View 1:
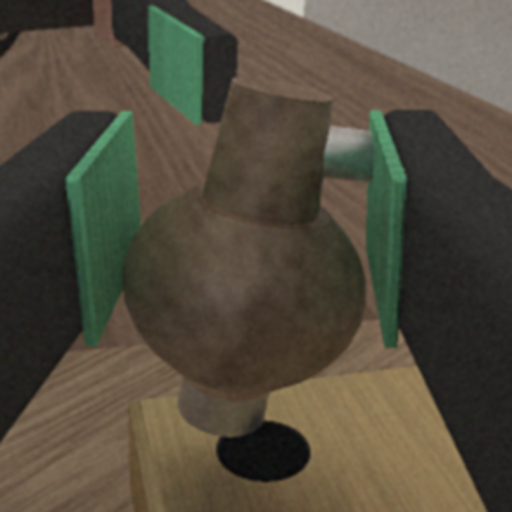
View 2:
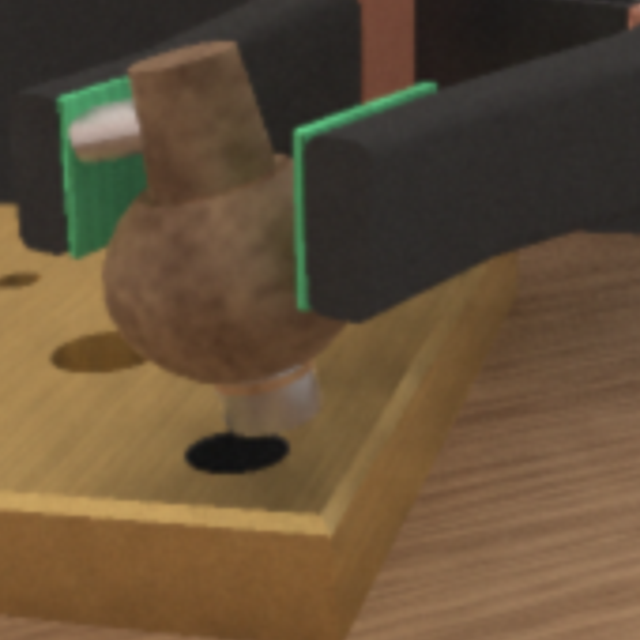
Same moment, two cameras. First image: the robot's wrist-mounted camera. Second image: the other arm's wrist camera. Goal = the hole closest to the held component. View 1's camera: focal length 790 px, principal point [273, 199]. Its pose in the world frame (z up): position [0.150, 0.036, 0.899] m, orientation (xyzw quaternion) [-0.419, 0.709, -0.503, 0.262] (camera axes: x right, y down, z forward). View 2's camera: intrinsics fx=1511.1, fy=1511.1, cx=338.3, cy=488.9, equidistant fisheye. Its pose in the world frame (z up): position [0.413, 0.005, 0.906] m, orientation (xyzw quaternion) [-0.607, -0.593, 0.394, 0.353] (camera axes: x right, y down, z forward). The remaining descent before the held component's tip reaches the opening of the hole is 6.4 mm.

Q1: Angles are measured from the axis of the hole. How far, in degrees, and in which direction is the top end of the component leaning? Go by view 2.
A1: 9° to the left
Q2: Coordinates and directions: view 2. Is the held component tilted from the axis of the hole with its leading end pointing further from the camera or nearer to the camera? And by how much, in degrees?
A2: nearer, 1°
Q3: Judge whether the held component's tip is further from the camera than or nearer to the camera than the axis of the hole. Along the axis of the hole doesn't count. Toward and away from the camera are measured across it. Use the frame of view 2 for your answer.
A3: nearer
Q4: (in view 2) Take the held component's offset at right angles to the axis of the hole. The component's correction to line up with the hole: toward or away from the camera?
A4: Away
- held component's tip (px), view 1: [220, 411]
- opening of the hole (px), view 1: [263, 449]
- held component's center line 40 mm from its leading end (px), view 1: [271, 147]
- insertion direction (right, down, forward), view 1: [-0.05, 0.93, 0.36]
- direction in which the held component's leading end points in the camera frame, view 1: [-0.19, 0.94, 0.27]
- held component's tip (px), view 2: [274, 414]
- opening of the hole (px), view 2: [237, 451]
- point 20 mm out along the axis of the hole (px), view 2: [223, 309]
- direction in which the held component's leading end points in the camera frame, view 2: [0.22, 0.88, 0.43]
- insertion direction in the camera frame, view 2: [0.06, 0.90, 0.44]
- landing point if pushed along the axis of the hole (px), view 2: [278, 459]
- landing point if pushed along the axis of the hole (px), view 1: [219, 448]
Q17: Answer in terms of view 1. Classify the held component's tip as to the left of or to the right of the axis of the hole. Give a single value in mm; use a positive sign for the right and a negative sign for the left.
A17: -7
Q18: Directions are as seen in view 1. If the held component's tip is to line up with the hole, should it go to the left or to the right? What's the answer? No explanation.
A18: right
